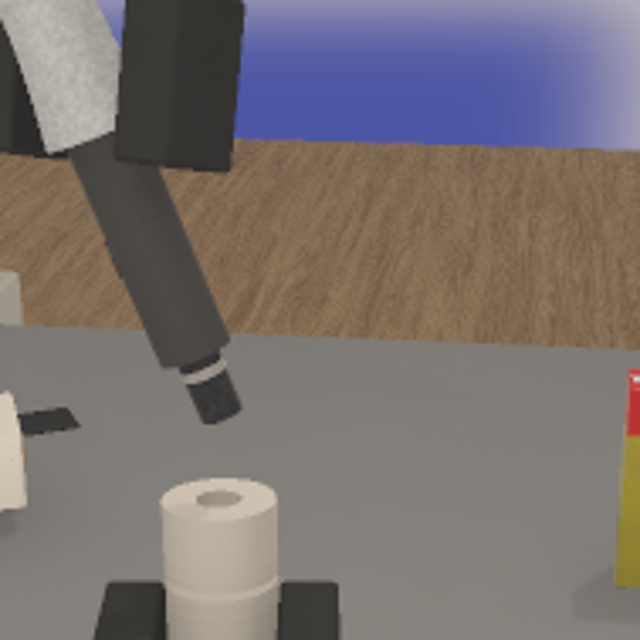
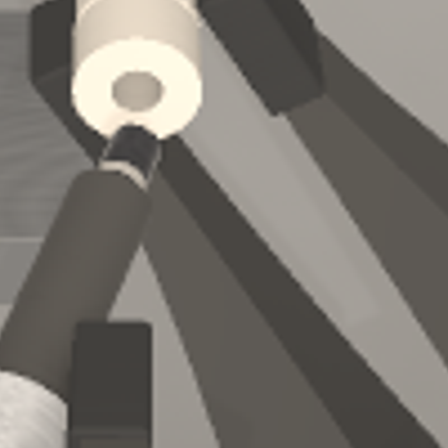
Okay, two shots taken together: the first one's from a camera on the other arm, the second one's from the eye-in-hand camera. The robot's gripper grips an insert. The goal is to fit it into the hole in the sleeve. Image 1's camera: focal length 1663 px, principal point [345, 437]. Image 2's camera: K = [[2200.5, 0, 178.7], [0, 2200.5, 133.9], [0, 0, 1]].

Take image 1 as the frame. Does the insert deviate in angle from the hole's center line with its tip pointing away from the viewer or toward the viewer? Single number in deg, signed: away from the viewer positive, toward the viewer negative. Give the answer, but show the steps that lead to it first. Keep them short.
If it were straight, the insert would be seen about 71° from end-on
It's seen about 75° from end-on
Its rear end leans 75 - 71 = 4° away from the viewer, so its tip points toward the viewer
Answer: -4

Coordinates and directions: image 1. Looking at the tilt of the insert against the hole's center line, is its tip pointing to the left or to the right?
right
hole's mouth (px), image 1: [219, 499]
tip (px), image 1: [222, 415]
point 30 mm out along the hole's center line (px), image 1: [210, 259]
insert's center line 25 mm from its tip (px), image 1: [140, 224]
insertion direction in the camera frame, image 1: [0.01, 0.94, 0.33]
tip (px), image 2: [137, 141]
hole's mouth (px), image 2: [137, 91]
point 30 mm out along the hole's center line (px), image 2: [136, 276]
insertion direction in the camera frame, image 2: [-0.01, -0.62, 0.78]
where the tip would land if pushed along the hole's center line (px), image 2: [138, 81]
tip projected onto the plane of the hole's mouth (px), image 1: [225, 495]
